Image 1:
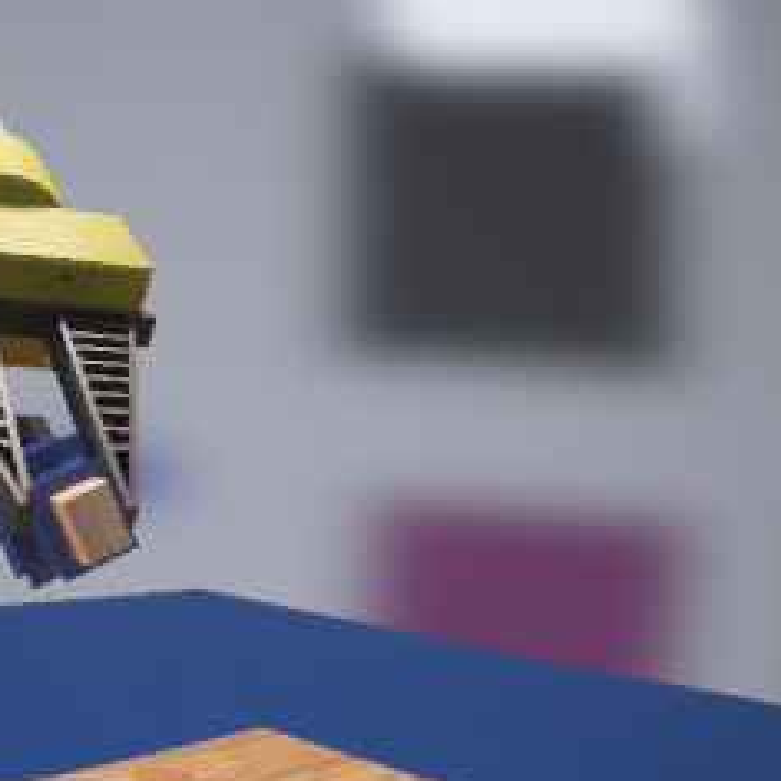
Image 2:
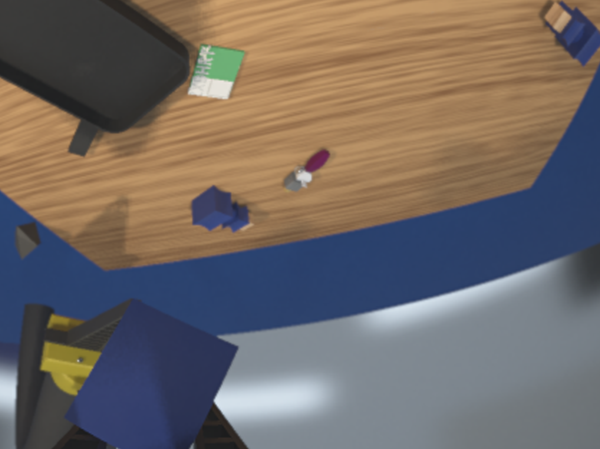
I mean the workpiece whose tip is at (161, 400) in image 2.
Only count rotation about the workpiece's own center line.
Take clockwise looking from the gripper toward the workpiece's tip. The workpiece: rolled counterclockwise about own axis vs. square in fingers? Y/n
No

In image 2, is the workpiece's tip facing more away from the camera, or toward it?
Away
